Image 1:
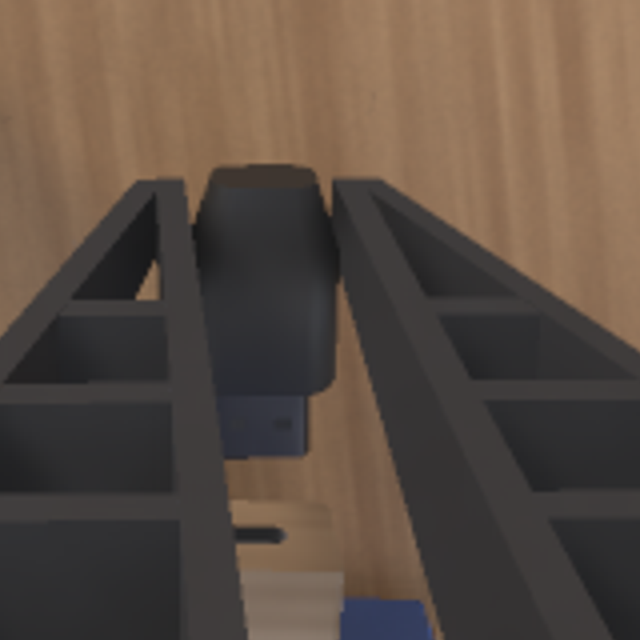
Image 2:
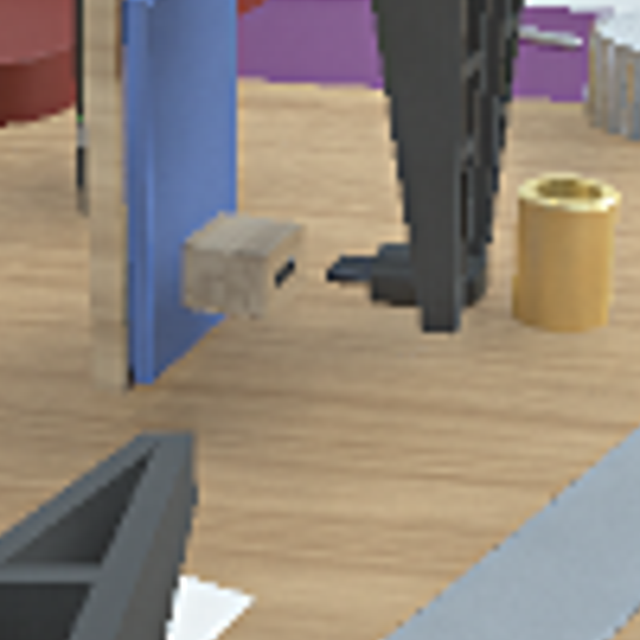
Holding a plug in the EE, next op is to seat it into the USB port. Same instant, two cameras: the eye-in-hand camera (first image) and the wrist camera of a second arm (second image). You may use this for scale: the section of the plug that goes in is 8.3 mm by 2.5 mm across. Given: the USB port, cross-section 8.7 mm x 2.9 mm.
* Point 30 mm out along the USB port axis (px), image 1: (254, 199)
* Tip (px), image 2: (334, 268)
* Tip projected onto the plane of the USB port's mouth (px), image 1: (253, 549)
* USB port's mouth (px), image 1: (236, 533)
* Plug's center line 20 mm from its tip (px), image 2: (456, 280)
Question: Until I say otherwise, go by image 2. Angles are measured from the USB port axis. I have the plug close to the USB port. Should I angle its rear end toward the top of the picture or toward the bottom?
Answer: Bottom
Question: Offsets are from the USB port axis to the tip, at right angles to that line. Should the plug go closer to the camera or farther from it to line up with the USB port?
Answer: Farther
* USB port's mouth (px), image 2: (285, 271)
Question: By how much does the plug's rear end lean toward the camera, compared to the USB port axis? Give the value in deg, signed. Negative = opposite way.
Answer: -1
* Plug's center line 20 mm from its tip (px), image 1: (262, 226)
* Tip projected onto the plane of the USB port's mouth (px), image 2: (282, 260)
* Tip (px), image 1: (258, 452)
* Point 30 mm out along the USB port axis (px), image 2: (463, 298)
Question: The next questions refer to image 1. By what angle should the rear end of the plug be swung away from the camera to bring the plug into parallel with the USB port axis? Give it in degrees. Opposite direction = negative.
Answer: 2
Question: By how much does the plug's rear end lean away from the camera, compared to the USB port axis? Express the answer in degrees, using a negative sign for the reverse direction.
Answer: -2
